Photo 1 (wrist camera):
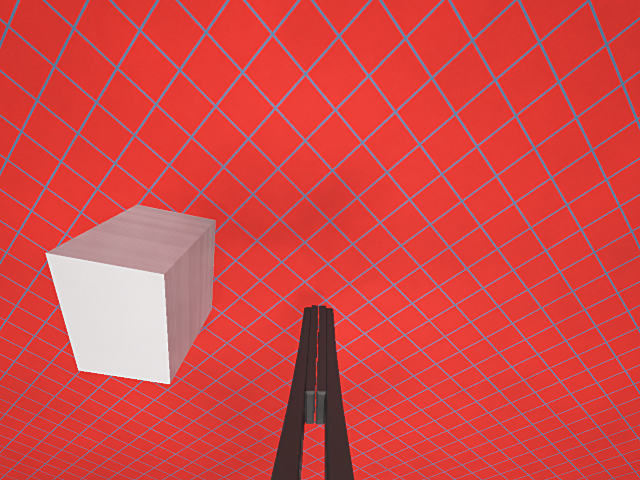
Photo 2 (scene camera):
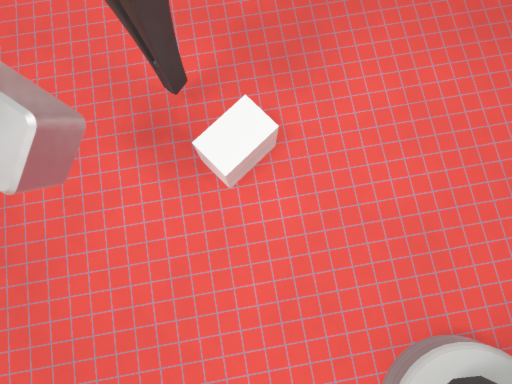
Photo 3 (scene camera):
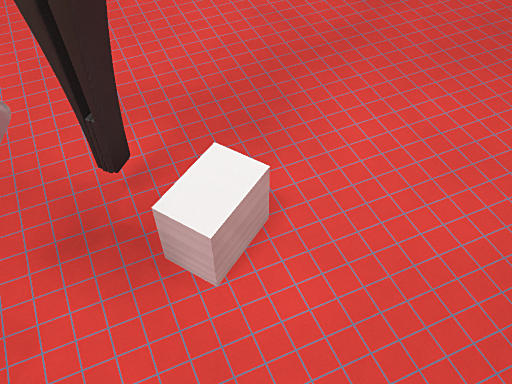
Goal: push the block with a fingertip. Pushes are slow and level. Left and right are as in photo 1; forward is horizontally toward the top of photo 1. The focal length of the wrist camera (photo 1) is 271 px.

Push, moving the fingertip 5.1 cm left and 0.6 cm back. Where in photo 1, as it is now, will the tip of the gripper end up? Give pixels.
[176, 330]

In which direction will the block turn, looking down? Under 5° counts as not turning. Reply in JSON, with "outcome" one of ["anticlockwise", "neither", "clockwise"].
{"outcome": "clockwise"}

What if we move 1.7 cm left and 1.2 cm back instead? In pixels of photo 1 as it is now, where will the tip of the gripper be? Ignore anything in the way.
[271, 343]

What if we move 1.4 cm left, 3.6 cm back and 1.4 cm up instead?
[278, 422]

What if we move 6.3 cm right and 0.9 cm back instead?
[497, 339]
